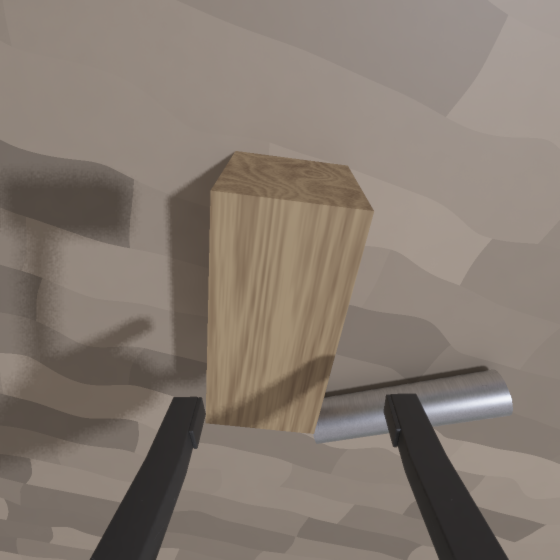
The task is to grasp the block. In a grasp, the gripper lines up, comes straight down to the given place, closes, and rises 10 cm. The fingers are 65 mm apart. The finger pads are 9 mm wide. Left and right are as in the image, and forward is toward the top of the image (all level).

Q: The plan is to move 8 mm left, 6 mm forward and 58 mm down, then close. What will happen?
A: It's held firmly, and lifts cleanly.

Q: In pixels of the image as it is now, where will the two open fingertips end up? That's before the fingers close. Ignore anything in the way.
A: [211, 300] and [343, 296]

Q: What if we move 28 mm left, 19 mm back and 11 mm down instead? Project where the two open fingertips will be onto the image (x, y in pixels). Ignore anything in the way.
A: [147, 412] and [302, 410]
